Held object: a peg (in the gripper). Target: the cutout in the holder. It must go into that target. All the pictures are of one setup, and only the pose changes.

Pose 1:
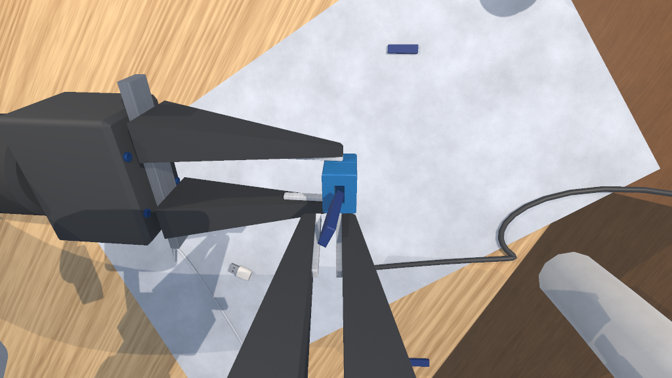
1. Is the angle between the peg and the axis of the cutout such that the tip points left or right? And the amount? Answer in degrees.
right, 4.9°
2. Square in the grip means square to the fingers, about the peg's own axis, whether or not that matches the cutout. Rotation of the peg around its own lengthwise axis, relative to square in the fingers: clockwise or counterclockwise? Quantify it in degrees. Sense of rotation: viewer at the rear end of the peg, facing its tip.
clockwise, 25.9°
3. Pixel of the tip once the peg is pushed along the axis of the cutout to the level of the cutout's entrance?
(337, 192)
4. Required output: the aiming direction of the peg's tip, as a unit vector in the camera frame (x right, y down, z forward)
[0.13, -0.41, 0.90]

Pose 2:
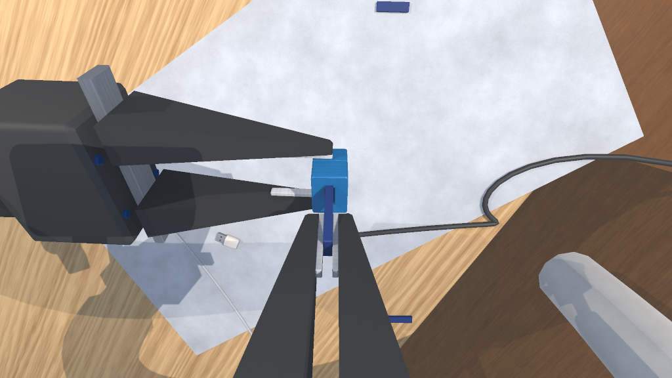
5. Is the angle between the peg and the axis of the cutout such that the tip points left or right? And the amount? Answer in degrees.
0.0°
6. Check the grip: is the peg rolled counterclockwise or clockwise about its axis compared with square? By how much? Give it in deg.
clockwise, 1.5°
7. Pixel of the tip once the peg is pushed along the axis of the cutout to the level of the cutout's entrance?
(329, 192)
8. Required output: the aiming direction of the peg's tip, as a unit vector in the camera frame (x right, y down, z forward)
[0.01, -0.65, 0.76]

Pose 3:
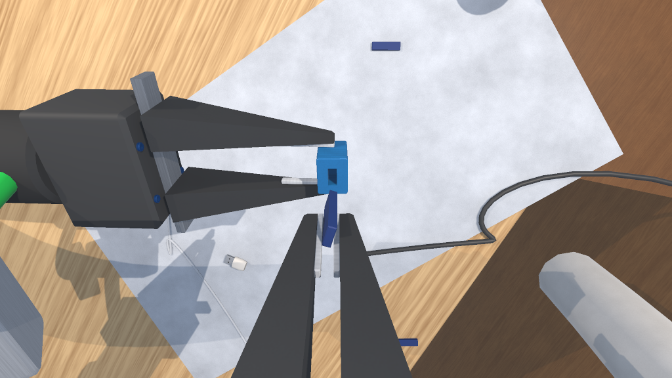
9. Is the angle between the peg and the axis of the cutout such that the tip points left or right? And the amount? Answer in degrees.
right, 0.3°
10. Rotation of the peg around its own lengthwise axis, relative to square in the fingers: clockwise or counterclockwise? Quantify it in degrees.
clockwise, 17.0°
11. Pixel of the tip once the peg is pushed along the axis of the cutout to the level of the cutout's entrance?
(331, 169)
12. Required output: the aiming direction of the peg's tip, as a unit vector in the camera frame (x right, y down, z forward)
[0.01, -0.41, 0.91]

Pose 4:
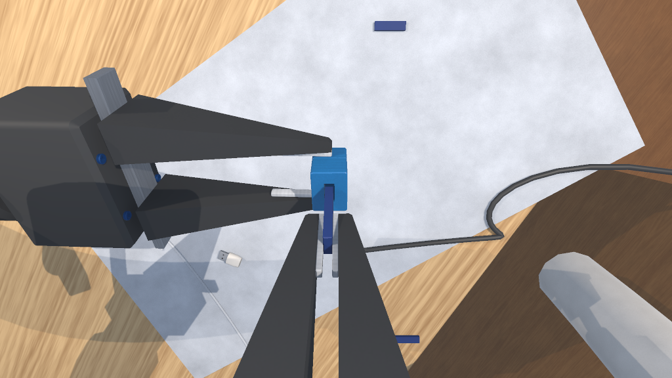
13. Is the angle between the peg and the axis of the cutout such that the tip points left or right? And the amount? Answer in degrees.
0.0°
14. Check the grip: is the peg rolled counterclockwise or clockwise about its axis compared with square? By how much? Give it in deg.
0.0°
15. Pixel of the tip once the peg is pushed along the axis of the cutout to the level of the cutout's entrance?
(329, 192)
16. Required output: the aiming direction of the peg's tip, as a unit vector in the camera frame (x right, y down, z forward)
[0.01, -0.58, 0.81]

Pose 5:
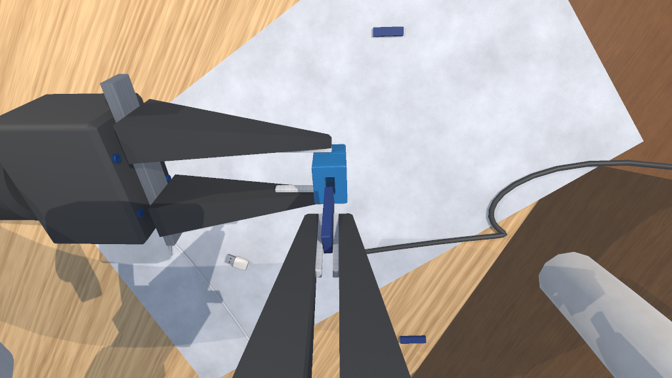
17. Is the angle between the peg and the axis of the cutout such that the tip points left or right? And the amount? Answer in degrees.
right, 0.7°
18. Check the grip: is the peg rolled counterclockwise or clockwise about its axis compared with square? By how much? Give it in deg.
counterclockwise, 5.0°
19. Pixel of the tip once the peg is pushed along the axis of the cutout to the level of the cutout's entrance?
(330, 182)
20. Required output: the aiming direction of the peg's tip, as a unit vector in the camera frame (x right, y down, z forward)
[0.02, -0.57, 0.82]

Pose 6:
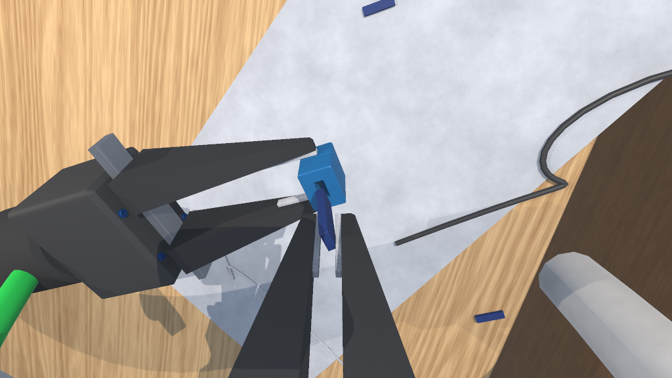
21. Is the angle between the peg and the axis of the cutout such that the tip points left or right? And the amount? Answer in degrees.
left, 4.8°
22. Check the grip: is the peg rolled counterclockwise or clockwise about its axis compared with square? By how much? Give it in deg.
counterclockwise, 22.2°
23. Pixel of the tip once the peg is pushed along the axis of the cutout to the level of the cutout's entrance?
(323, 193)
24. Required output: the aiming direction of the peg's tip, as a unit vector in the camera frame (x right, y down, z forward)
[-0.08, -0.50, 0.86]

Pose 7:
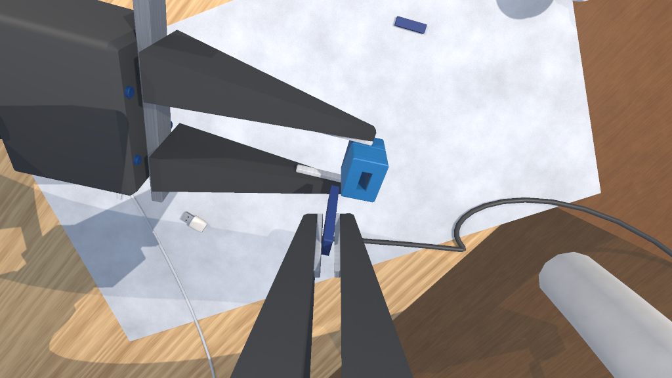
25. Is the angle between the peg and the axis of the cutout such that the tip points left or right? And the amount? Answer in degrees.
right, 3.8°
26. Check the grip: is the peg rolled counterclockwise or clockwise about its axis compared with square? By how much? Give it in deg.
clockwise, 11.7°
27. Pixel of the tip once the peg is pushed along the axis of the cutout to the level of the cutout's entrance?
(333, 189)
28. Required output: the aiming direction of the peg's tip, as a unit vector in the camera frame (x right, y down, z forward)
[0.09, -0.63, 0.77]

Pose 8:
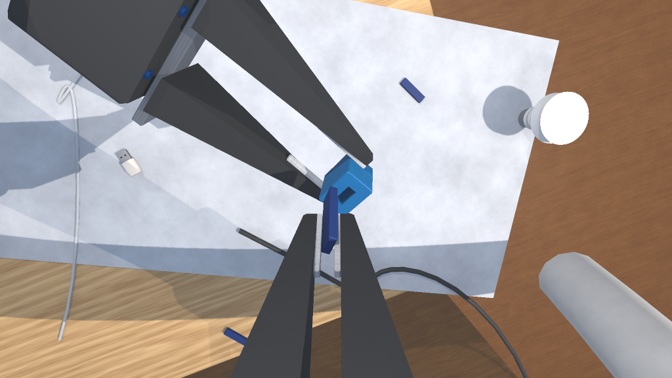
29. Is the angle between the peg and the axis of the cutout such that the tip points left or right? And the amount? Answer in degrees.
left, 6.0°
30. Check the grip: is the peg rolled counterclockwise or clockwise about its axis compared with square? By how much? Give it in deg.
clockwise, 21.6°
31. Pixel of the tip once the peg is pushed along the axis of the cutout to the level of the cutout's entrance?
(332, 185)
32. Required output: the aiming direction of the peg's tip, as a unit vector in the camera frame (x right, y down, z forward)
[0.01, -0.58, 0.81]
